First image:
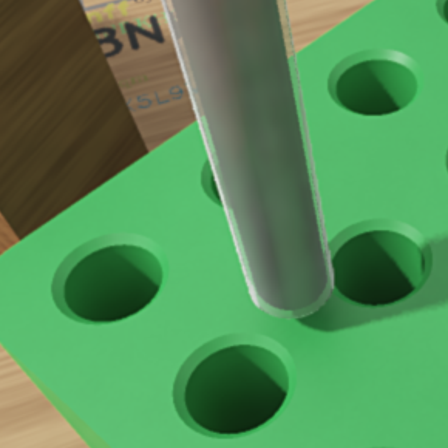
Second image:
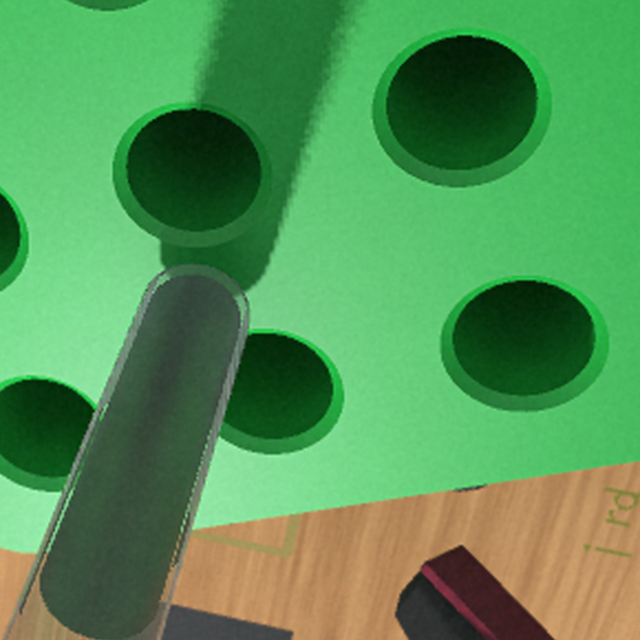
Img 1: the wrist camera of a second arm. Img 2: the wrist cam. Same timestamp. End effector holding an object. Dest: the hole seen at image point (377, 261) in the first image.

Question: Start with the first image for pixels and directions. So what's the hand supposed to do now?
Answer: Tilt the object's rear end 2.7° left, pivoting on its tip. Move the object 11.8 mm right and 4.3 mm away from the camera. Then guide it straight in.

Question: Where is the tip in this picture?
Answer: [293, 288]

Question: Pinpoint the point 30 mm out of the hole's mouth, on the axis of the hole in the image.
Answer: [348, 103]

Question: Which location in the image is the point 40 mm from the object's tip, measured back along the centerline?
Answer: [234, 39]

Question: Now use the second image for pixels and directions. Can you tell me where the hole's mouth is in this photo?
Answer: [191, 176]

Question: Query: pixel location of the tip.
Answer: [196, 308]

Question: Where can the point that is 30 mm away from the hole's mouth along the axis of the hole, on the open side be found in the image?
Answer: [137, 333]

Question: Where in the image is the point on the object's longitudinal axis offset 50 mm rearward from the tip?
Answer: [92, 610]

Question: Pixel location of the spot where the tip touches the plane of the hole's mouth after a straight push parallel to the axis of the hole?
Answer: [202, 288]

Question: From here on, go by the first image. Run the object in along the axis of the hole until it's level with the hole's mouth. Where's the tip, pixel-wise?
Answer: [298, 305]
